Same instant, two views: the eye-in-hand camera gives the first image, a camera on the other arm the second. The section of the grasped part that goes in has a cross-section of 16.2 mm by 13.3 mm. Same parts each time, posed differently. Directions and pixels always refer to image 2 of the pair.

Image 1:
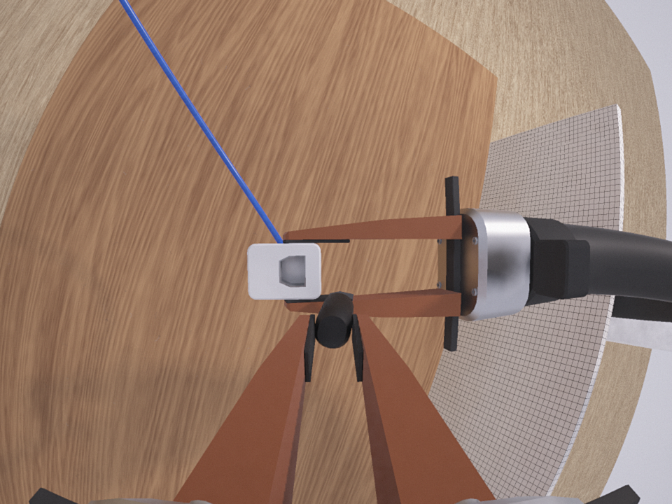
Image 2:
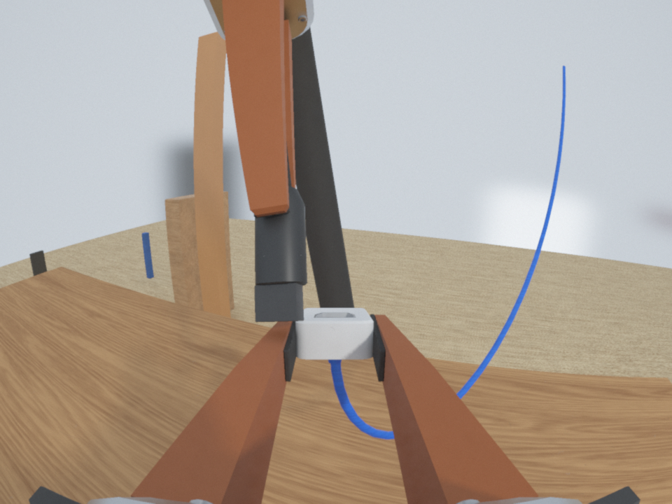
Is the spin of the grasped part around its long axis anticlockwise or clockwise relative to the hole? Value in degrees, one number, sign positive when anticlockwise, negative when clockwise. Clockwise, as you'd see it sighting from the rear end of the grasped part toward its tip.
-12

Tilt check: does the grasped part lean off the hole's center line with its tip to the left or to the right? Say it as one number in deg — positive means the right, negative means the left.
2

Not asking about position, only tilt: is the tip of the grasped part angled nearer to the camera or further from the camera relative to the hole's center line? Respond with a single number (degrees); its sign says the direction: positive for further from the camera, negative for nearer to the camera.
-9

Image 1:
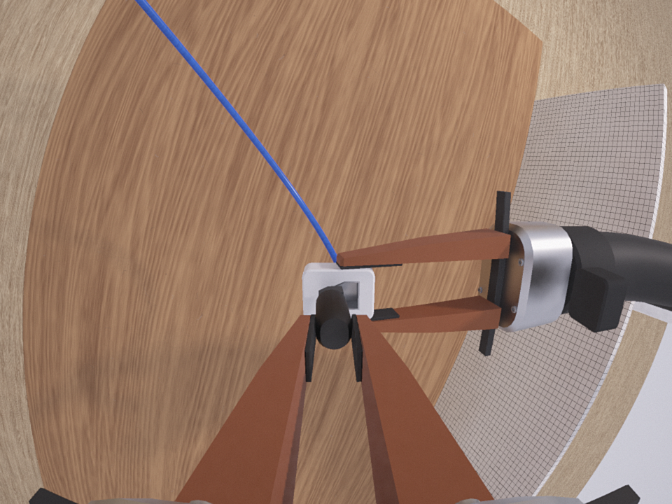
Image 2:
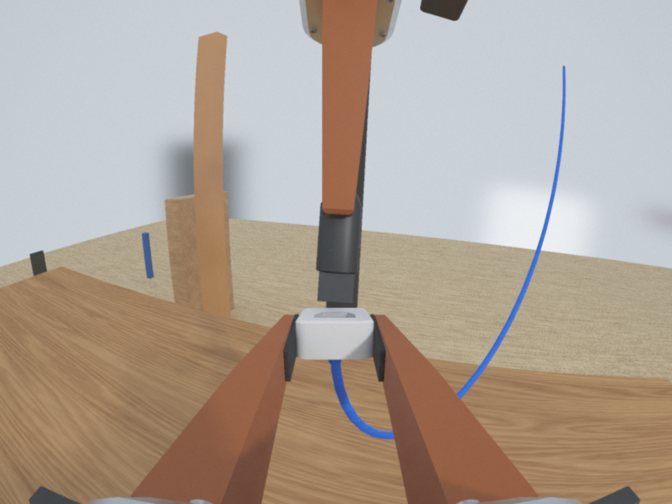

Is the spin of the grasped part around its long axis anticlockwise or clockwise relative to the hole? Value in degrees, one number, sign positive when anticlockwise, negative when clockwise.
0

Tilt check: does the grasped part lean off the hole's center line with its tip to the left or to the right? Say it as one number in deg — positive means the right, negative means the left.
-4

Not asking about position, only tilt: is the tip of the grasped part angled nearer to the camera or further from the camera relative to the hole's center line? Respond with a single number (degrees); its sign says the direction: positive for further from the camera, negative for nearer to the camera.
2

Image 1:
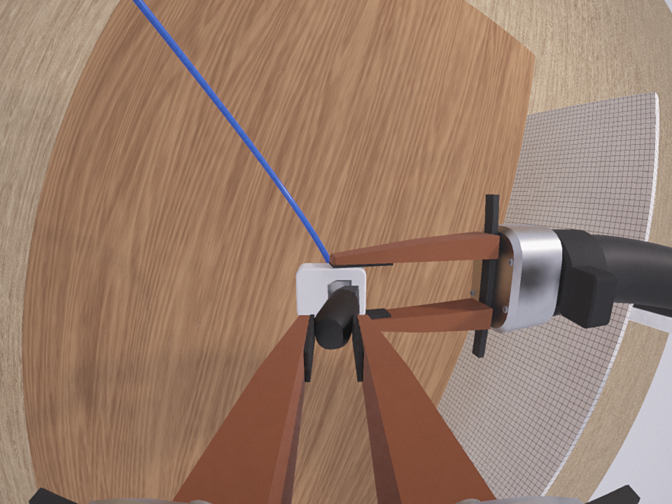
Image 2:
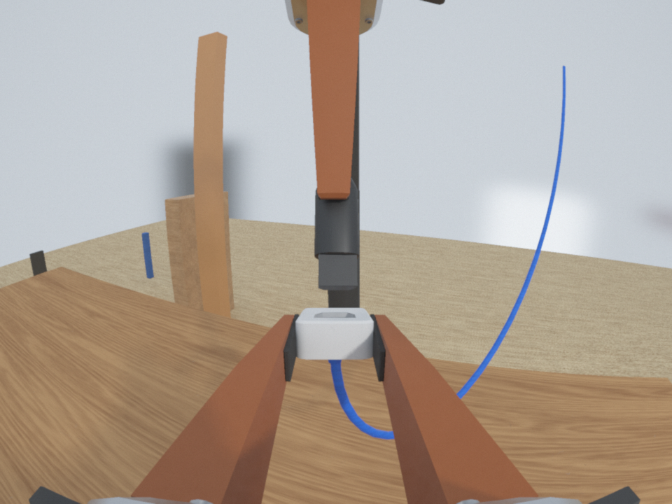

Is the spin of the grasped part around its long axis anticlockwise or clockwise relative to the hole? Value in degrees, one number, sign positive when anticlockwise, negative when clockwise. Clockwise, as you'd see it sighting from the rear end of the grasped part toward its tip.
3

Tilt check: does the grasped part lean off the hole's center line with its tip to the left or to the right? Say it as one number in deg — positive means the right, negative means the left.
0

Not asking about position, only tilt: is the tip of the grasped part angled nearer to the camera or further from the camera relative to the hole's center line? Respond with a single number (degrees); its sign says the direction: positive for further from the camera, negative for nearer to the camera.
-12
